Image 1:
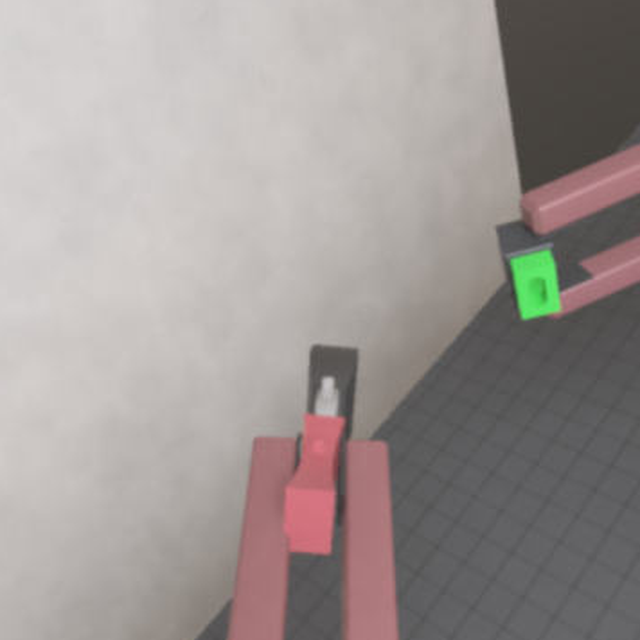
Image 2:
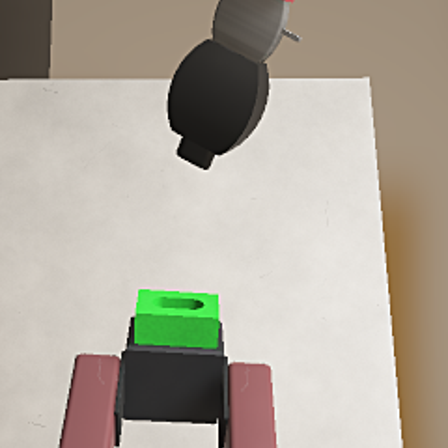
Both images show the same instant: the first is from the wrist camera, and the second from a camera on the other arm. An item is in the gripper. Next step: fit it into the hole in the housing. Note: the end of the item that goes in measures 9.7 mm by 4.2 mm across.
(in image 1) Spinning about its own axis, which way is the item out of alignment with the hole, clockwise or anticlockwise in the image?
It's out clockwise.

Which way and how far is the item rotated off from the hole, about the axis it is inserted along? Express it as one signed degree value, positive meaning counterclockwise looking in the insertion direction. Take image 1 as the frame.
-22°

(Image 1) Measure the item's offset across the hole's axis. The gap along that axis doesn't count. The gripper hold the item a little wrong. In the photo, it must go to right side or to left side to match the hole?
Right side

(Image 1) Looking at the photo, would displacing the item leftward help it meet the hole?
No

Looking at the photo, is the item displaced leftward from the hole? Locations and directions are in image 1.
Yes

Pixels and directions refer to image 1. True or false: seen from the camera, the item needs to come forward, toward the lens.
True

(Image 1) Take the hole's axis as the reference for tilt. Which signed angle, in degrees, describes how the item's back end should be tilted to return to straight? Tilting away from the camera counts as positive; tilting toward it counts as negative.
+18°
